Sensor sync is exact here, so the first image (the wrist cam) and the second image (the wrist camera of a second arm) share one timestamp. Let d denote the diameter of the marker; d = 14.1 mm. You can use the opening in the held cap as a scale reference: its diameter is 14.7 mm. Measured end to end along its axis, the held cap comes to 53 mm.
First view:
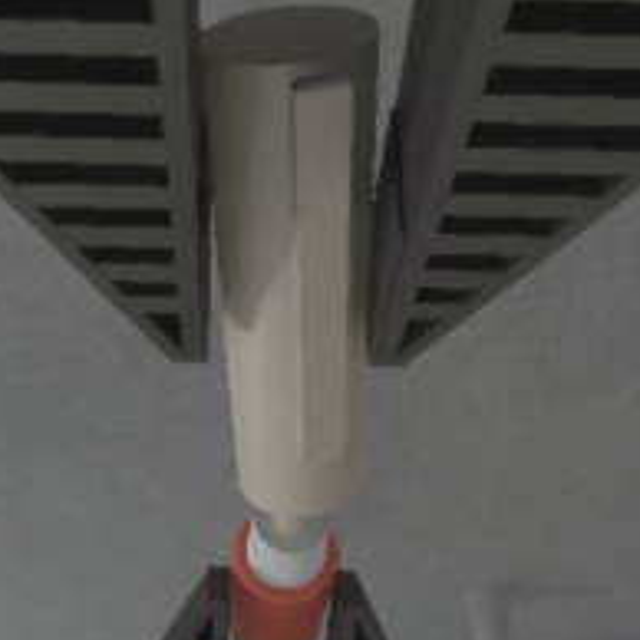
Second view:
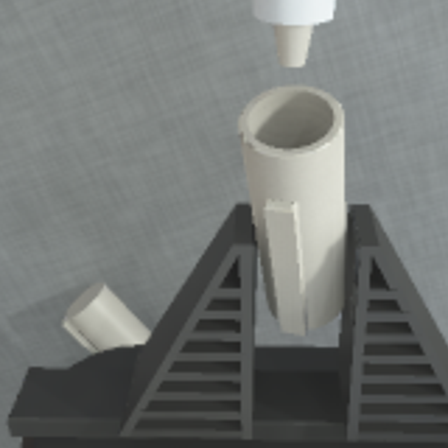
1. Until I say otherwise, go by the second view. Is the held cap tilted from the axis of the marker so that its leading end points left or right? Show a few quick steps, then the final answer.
Leading end at [290, 118]
50 mm back along its center line: [305, 287]
If it were straight, that would be at [283, 348]
The difference has a component of 20.9 px right
At about 4.66 px/mm, that's 20.9 / 4.66 = 4.5 mm
Its back end leans asin(4.5 / 50) = 5° that way, so its leading end points left
=> Left
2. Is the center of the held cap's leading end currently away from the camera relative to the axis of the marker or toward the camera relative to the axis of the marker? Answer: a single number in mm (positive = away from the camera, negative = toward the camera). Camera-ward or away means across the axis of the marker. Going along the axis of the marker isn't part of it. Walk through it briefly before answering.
The second view: leading end at [290, 118], marker at [291, 63]
The first view: leading end at [299, 477], marker at [295, 494]
Let g be the gap along the axis, d the offset away from the second view's camera, and s the offset to the right in the second view
s ≈ 0.1 mm
In the second view it looks 9.1 mm out along the axis: 0.96 g - 0.3 d = 9.1
In the first view it looks 2.5 mm out along the axis: 0.52 g + 0.84 d - 0.15 s = 2.5
Solving: g = 8.7 mm, d = -2.4 mm
=> -2.4
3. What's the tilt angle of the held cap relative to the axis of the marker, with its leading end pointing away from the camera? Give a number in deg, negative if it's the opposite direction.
-21
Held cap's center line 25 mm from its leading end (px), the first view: [295, 313]
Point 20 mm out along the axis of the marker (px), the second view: [288, 172]
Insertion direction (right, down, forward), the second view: [0.00, -0.85, -0.53]
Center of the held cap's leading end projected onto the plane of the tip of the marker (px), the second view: [292, 67]
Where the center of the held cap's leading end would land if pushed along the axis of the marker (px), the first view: [295, 508]
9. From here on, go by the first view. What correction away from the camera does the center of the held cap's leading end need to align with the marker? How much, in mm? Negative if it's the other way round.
2.3
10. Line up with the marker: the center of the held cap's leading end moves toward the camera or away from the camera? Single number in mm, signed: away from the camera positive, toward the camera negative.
2.3
